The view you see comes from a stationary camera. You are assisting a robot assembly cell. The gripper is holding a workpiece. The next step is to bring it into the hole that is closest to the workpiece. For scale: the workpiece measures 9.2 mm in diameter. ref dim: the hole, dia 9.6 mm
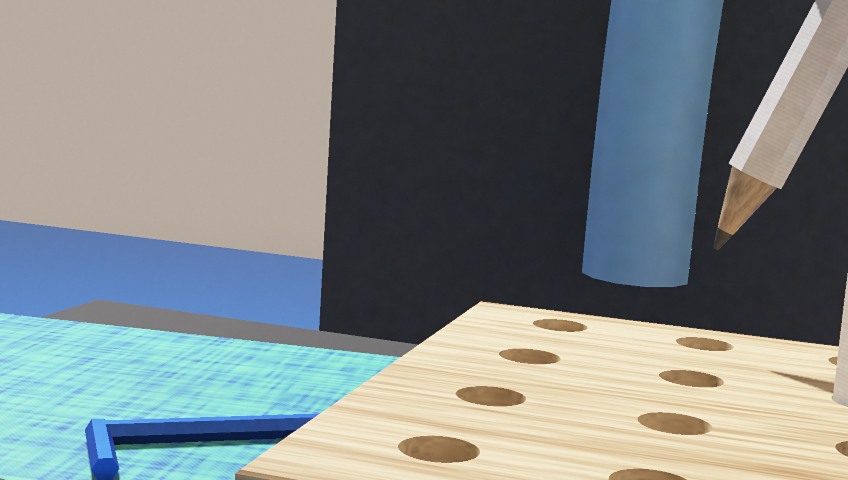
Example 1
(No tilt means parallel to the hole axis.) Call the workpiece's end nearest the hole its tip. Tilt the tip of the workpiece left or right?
Right
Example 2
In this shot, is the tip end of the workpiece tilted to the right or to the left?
It's tilted to the left.
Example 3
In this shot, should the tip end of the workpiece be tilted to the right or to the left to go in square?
It should be tilted to the right.
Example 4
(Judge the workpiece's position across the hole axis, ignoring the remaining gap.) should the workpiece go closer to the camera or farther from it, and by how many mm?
farther from the camera, 2.6 mm
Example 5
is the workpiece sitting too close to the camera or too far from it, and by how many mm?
too close to the camera, 2.6 mm
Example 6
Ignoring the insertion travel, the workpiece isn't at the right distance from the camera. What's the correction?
Move it farther from the camera.
